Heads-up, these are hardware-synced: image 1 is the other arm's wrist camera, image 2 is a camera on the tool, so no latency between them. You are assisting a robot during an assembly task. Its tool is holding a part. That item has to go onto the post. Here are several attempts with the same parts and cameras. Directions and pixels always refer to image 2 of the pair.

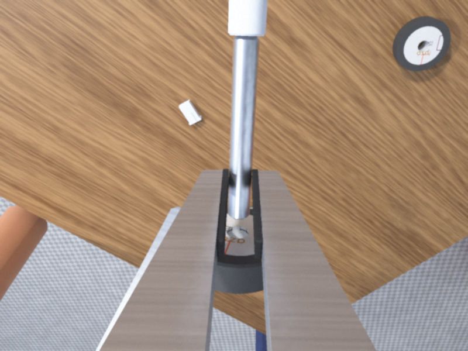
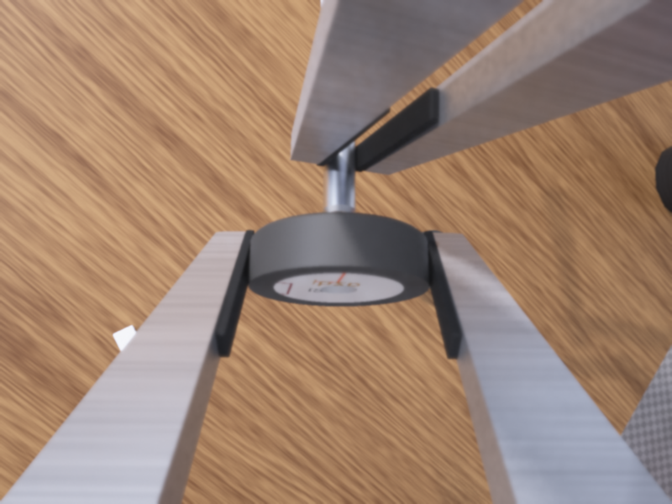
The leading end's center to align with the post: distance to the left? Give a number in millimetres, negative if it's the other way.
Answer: 0
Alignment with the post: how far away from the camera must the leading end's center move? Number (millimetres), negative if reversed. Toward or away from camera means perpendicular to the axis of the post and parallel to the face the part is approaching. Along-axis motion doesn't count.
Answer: 0
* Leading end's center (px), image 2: [339, 242]
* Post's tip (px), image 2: [339, 215]

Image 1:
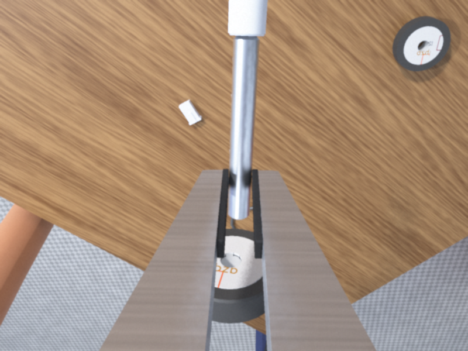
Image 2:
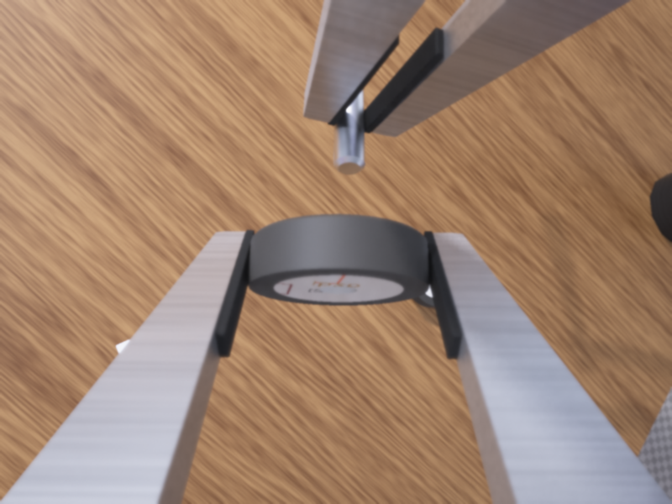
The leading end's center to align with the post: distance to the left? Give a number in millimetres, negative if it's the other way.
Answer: -3
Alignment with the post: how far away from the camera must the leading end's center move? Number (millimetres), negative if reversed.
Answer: 0
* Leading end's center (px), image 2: [339, 243]
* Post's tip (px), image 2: [349, 168]

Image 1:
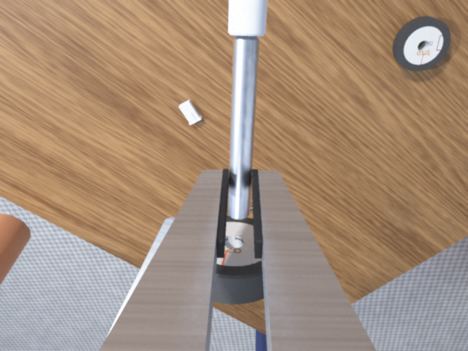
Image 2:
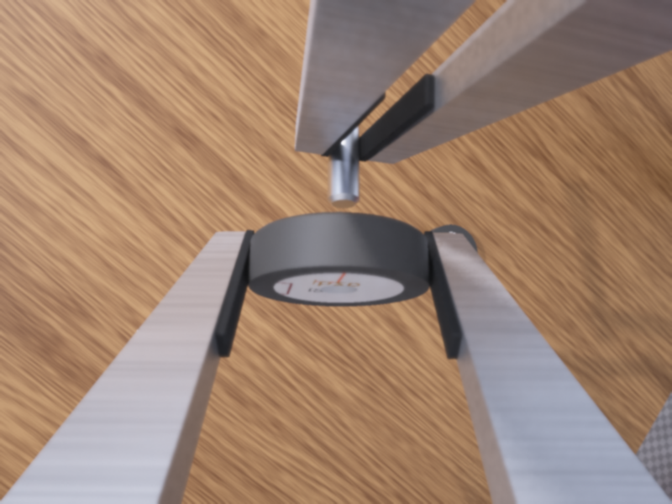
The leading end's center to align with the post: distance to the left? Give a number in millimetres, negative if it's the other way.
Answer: -1
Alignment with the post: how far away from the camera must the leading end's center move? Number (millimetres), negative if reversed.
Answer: 2
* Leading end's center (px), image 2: [339, 242]
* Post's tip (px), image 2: [343, 204]

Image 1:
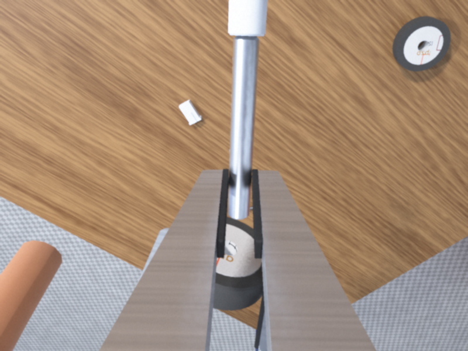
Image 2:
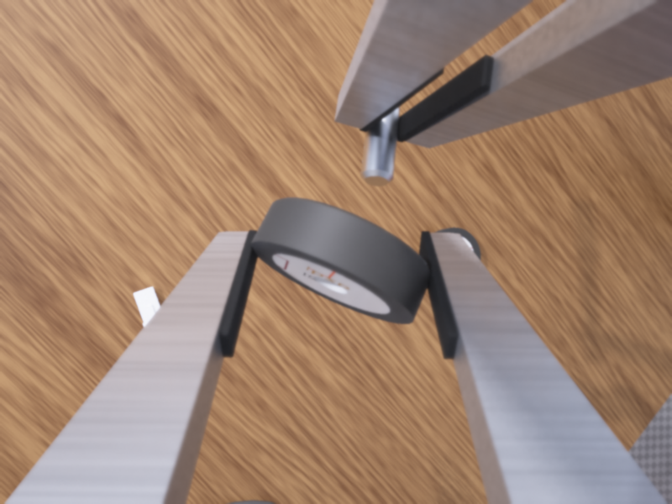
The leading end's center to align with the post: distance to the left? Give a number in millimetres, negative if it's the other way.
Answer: -5
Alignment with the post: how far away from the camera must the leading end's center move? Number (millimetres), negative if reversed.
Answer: -1
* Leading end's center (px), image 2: [350, 242]
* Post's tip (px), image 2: [376, 181]
